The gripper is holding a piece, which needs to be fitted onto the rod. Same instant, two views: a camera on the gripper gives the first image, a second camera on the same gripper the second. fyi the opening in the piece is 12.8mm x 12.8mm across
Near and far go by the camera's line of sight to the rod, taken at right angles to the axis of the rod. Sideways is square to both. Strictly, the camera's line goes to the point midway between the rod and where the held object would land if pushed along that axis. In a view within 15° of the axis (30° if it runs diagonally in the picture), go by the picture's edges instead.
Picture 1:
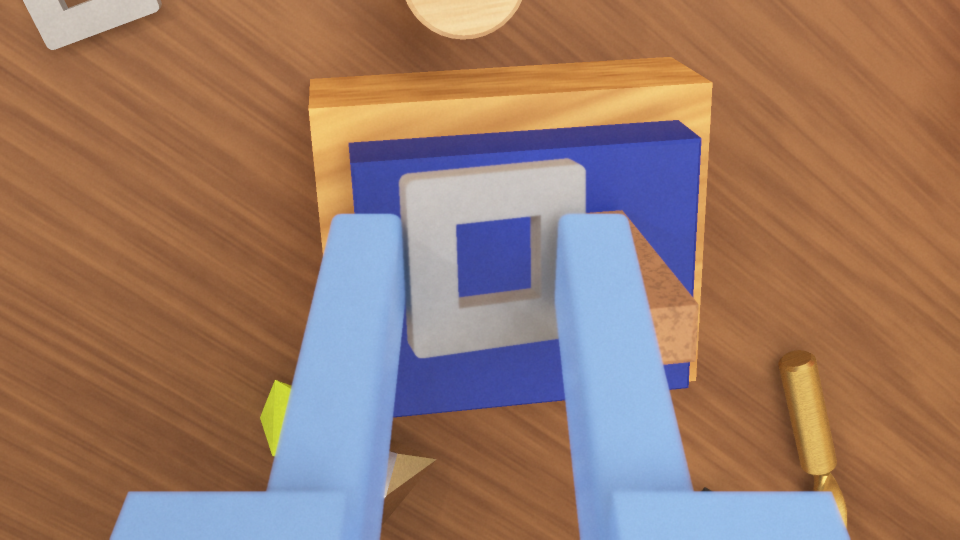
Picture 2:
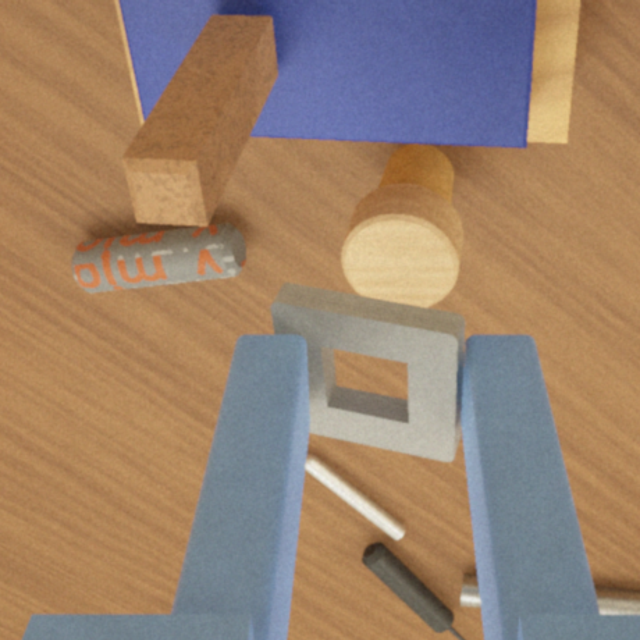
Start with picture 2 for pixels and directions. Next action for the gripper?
Swing the piece's tail end 7° right and 7° towards the camera, pivoting on its leading end. Move the piece 37 mm left and 9 mm towards the camera. Then slide it straight on.
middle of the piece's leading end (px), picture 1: x=490, y=253
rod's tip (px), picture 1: x=668, y=339
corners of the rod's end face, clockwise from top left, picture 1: x=646, y=320, x=693, y=316, x=690, y=358, x=645, y=363
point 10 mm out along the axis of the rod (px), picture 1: x=688, y=367
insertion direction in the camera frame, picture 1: [-0.14, -0.38, 0.91]
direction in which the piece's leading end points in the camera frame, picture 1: [-0.29, -0.30, 0.91]
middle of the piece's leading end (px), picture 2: x=375, y=364
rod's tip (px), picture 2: x=162, y=197
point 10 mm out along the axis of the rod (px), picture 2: x=140, y=237
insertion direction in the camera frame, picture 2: [0.14, -0.68, 0.72]
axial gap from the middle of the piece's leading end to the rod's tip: 8 mm
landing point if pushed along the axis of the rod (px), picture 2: x=382, y=329
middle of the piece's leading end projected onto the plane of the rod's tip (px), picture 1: x=482, y=234
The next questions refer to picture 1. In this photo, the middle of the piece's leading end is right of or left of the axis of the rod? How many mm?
18 mm left
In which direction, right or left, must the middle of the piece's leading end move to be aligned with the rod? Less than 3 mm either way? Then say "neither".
right
